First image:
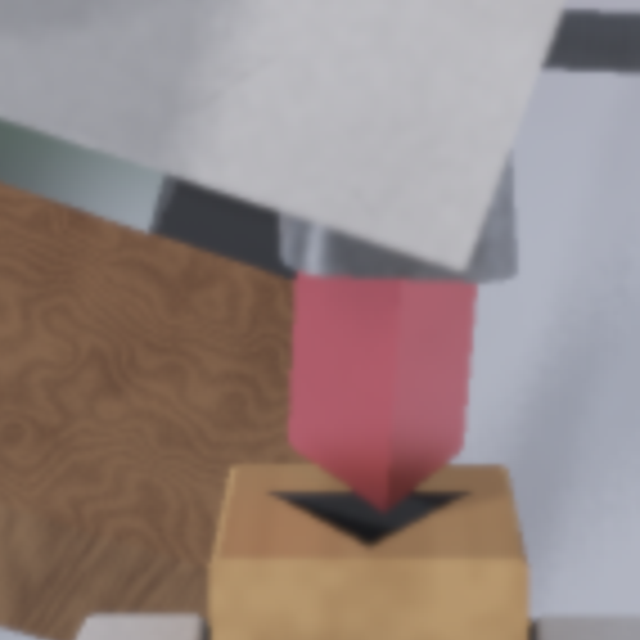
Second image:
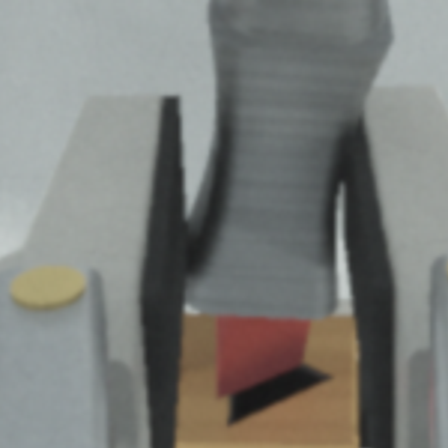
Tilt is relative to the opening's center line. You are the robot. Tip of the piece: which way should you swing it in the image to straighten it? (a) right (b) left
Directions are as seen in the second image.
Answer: a
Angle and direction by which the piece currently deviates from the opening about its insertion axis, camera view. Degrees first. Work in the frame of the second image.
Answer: 3° counterclockwise
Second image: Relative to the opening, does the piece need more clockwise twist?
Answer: Yes.
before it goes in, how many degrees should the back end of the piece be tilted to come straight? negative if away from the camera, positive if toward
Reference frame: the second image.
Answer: +3°
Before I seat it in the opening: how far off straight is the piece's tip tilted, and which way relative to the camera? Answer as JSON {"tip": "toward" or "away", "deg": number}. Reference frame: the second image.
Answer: {"tip": "toward", "deg": 3}
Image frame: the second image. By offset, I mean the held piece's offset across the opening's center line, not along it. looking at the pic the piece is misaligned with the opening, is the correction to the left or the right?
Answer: to the right
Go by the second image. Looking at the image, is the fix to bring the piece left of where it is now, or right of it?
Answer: The fix is to bring it right.
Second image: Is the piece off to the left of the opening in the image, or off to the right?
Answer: It's off to the left.
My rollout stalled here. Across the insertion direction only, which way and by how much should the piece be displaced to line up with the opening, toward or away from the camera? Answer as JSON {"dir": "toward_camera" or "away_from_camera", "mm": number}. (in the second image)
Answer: {"dir": "toward_camera", "mm": 0.6}
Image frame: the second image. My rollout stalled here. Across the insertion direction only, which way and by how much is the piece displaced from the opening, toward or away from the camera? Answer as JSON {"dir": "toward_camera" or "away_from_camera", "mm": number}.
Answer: {"dir": "away_from_camera", "mm": 0.6}
